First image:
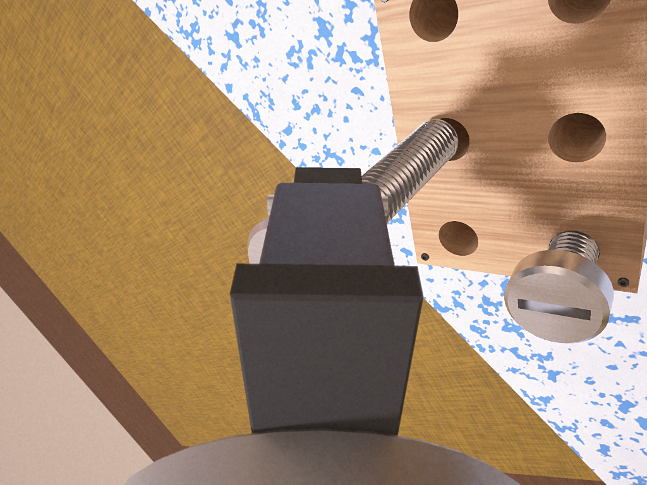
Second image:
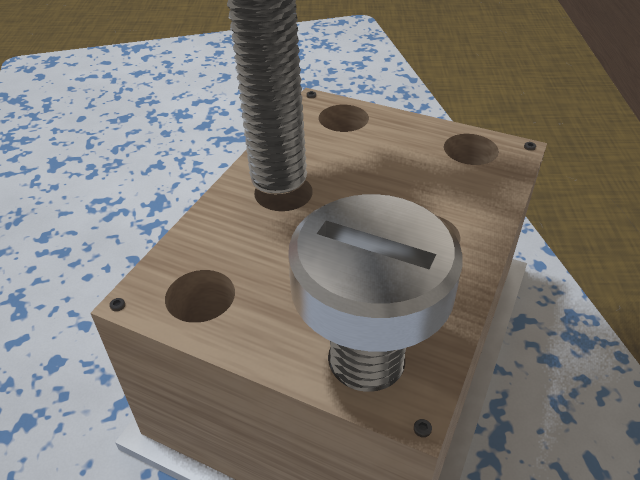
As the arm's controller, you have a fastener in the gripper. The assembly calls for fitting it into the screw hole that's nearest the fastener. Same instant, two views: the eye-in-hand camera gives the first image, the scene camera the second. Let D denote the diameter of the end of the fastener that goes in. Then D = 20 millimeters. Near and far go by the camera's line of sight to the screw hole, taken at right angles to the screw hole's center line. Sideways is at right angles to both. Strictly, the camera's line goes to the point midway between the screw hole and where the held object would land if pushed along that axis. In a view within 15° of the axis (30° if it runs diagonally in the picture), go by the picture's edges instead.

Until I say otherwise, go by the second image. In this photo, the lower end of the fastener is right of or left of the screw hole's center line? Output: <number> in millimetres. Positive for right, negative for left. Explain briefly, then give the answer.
Tip at (278, 178), screw hole at (283, 192)
Gap along the axis ≈ 3.9 mm
Pushed straight in, it lands at (279, 187)
Its miss has a component of 3.6 px left
Scale that way ≈ 2.85 px/mm
Offset = 3.6 / 2.85 = 1.3 mm
Answer: -1.3
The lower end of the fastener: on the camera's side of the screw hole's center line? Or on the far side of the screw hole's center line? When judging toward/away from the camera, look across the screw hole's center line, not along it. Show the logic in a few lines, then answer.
The second image: tip at (278, 178), screw hole at (283, 192)
The first image: tip at (438, 139), screw hole at (447, 139)
Let g be the gap along the axis, d the offset away from the second image's camera, and s the offset to the right in the second image
s ≈ -1.3 mm
In the second image it looks 4.8 mm out along the axis: 0.78 g + 0.63 d = 4.8
In the first image it looks -3.1 mm across the axis (right is positive): -0.97 d + 0.25 s = -3.1
Solving: g = 3.8 mm, d = 2.9 mm
Answer: far side
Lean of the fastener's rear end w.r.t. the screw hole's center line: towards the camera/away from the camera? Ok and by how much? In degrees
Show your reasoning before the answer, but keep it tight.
Tip at (278, 178)
50 mm back along its center line: (265, 40)
If it were straight, that would be at (269, 42)
The difference has a component of 2.2 px away from the camera
At about 1.54 px/mm, that's 2.2 / 1.54 = 1.4 mm
Its rear end leans asin(1.4 / 50) = 2° that way, so its tip points towards the camera
Answer: 2 degrees away
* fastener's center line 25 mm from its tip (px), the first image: (413, 162)
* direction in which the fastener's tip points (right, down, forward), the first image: [0.55, -0.52, 0.65]
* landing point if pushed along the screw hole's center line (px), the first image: (441, 136)
